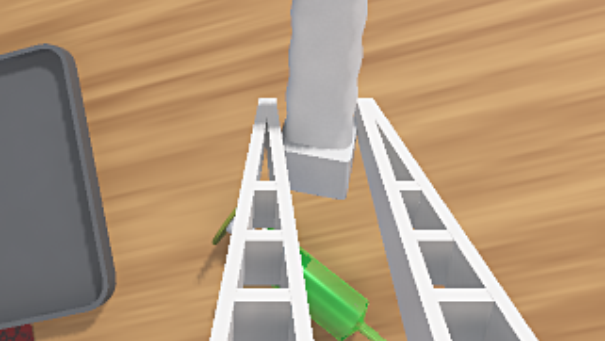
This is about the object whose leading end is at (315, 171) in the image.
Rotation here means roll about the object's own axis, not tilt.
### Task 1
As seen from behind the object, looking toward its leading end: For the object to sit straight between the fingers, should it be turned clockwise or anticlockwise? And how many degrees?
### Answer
16 degrees anticlockwise

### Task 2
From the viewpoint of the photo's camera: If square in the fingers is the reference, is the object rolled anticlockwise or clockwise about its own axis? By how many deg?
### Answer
16 degrees clockwise

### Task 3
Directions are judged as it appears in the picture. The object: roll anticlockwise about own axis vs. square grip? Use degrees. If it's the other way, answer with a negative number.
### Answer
-16
